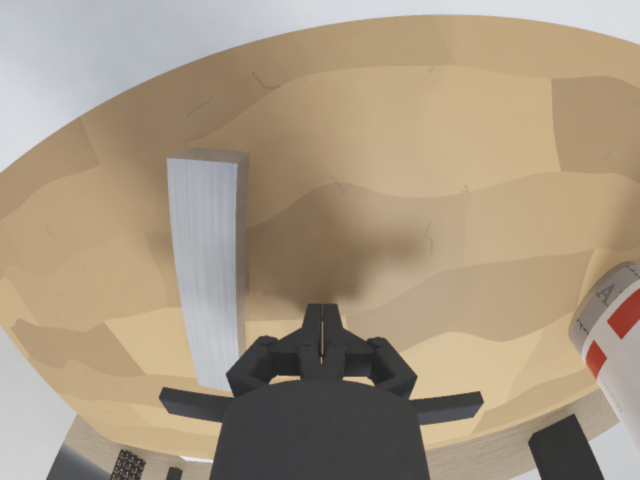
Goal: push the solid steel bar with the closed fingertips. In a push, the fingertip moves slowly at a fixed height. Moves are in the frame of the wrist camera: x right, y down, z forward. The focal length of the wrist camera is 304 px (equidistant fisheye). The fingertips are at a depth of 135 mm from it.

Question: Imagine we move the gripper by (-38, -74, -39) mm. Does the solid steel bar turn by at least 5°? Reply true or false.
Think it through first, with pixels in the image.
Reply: The push goes from (322, 316) to (212, 127).
In the image, it goes mostly up.
The center of mass is at (213, 296). Projected to the push's height, it's at (216, 291).
The push's line passes right of the center of mass.
Pushing up, right of the center of mass, turns it counterclockwise.
Answer: true

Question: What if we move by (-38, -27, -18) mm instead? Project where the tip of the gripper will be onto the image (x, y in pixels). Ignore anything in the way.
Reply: (227, 260)

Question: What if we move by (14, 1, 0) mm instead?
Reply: (352, 318)

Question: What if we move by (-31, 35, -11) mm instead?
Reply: (253, 392)

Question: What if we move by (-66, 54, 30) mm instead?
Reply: (214, 384)

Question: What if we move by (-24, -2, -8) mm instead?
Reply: (267, 315)
